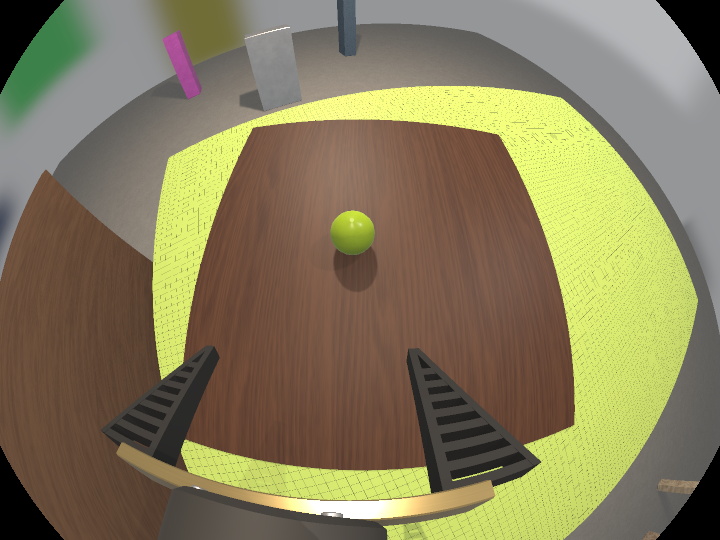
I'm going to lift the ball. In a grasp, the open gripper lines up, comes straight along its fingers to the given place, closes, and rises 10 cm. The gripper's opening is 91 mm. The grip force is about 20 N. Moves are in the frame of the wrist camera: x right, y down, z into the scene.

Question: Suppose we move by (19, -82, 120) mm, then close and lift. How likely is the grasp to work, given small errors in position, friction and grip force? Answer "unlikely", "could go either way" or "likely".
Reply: could go either way

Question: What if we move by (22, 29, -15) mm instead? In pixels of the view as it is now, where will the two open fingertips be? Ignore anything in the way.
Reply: (251, 424) and (456, 421)

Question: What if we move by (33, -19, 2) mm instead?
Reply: (276, 317) and (474, 310)

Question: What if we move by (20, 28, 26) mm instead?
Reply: (275, 385) and (431, 382)
